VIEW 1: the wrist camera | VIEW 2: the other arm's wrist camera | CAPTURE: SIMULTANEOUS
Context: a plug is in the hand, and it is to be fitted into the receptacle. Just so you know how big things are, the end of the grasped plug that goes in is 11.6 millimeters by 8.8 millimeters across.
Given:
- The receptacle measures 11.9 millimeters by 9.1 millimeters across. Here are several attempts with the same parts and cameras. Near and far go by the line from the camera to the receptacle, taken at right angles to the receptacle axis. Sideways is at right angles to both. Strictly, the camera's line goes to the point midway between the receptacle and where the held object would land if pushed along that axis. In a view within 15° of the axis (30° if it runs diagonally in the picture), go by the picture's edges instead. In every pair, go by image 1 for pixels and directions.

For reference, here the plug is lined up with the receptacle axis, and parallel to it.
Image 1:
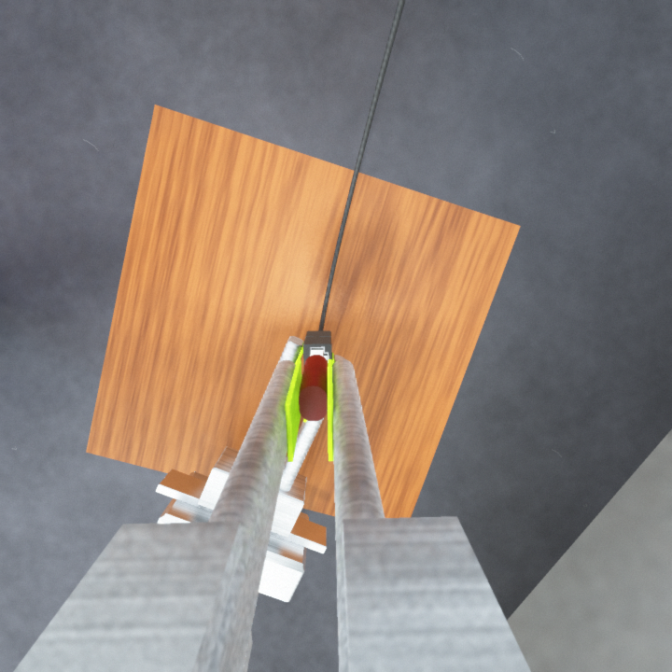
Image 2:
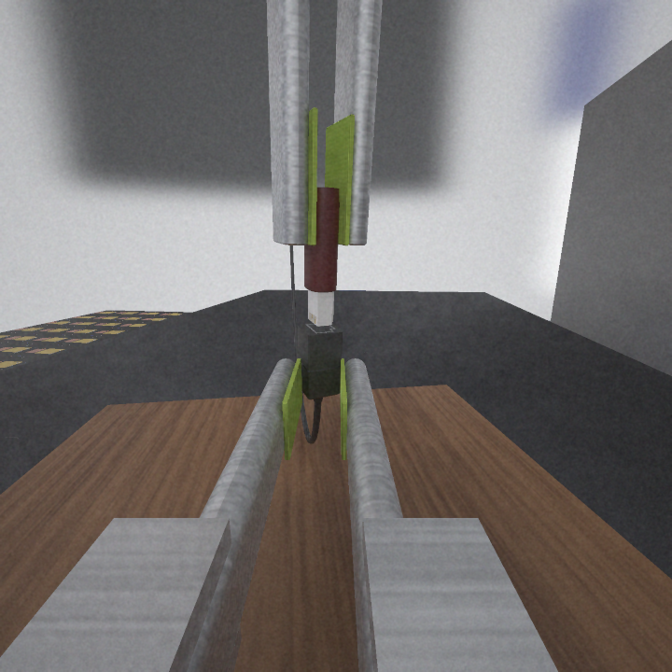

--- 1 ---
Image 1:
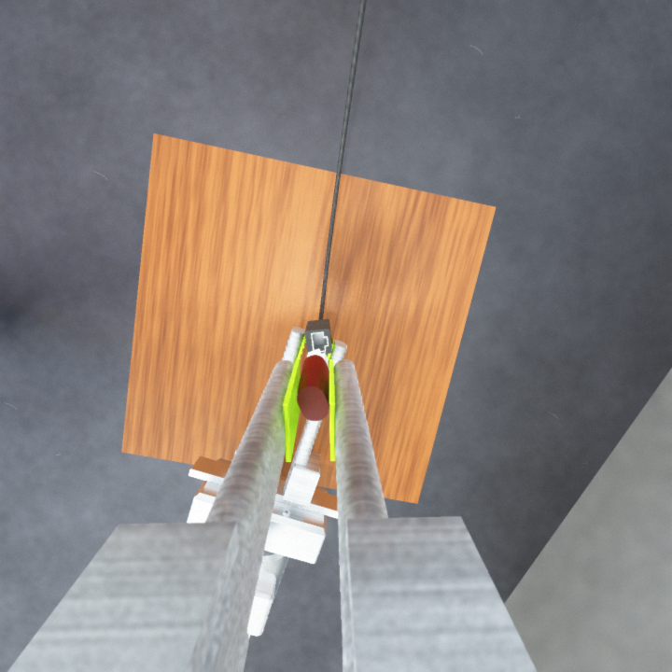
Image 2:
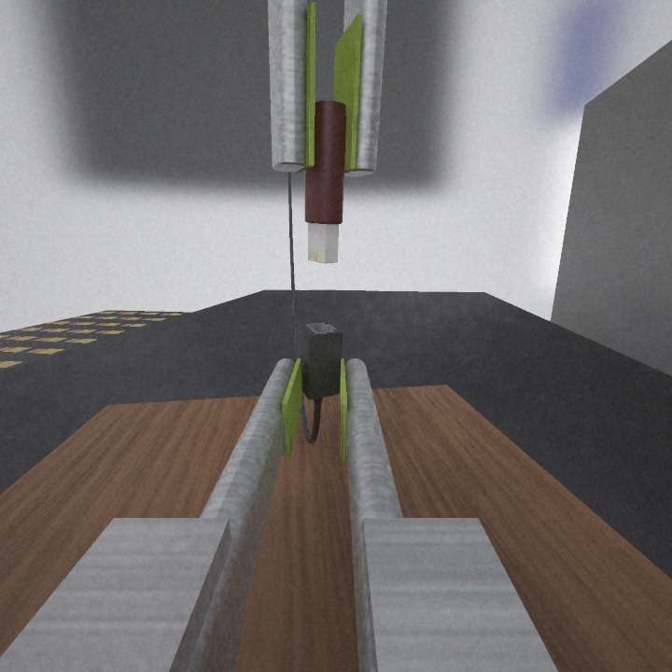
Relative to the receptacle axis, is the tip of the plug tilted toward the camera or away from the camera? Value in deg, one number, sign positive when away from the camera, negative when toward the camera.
0
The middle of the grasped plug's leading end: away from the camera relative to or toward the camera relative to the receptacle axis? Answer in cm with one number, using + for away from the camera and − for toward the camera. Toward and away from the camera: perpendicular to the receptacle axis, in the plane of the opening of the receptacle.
0.2
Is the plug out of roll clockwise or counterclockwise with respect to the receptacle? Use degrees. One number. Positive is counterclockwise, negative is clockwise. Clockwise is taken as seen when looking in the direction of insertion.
14
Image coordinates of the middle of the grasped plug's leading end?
[317, 359]
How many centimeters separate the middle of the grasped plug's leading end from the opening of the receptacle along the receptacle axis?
2.9 cm

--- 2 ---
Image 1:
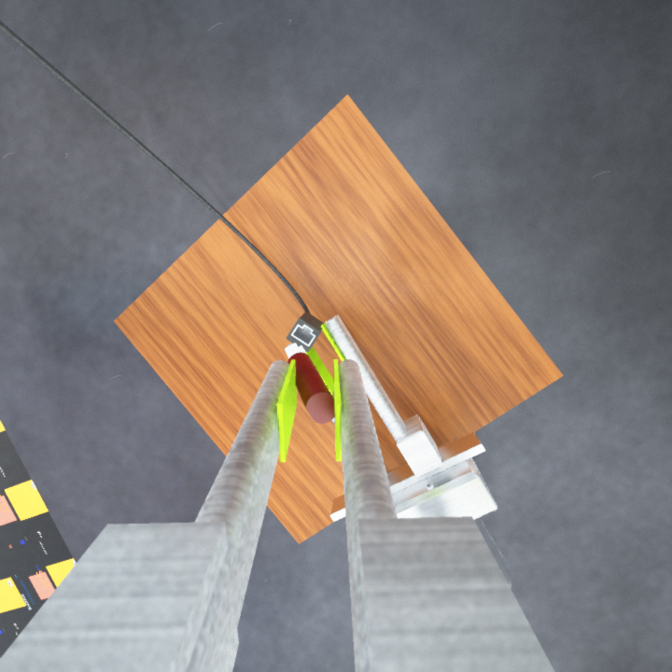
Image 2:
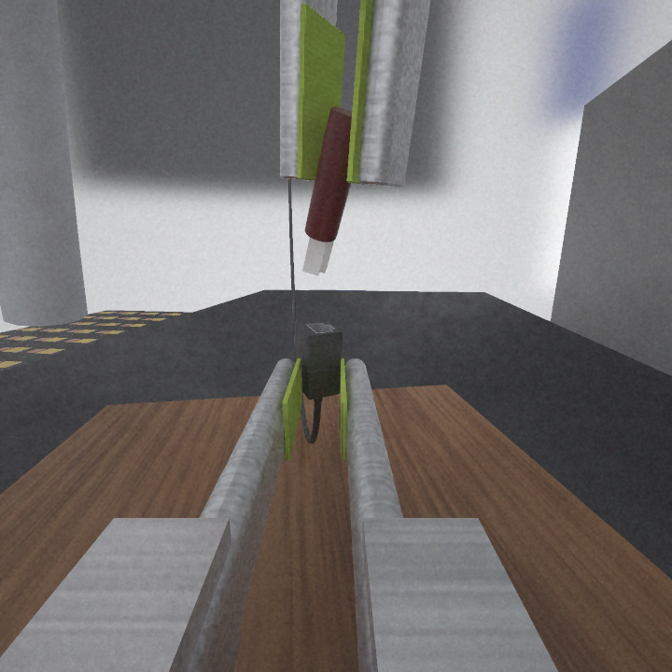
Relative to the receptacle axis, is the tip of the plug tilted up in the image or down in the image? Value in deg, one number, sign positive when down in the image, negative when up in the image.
-10
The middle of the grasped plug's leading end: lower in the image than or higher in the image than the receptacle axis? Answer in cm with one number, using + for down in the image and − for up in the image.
0.4
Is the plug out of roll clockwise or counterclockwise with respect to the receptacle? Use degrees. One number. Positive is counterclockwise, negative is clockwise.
-29
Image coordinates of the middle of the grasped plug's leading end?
[294, 353]
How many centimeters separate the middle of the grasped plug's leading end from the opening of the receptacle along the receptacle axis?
2.7 cm

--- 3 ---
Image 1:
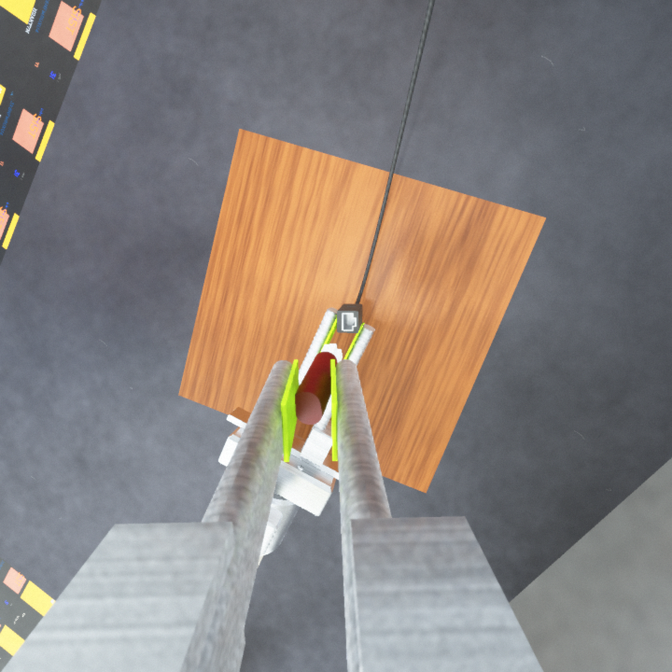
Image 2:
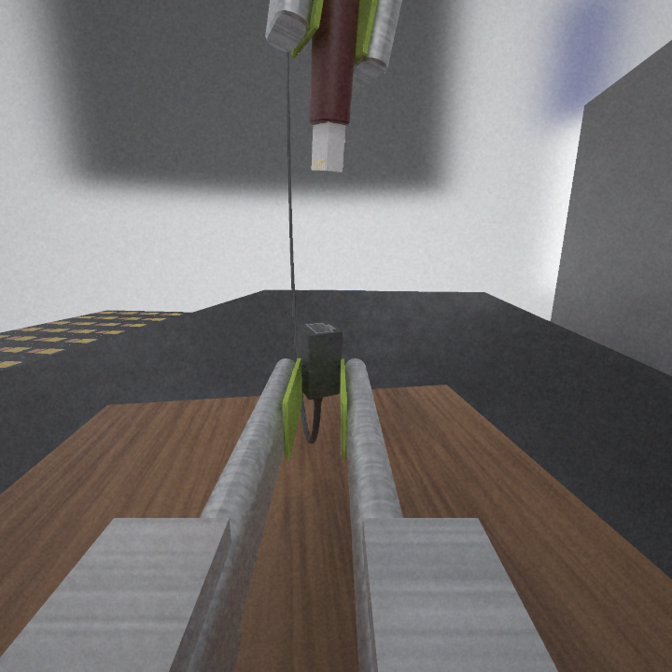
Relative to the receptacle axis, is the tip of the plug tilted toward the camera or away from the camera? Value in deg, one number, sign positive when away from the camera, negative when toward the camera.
-6
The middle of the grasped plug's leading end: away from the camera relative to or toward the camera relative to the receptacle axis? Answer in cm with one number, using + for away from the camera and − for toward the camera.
0.3
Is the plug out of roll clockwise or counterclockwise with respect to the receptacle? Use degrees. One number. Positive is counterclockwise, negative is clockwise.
7
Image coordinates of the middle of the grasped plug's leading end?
[332, 353]
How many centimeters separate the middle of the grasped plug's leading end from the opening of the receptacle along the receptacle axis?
6.3 cm
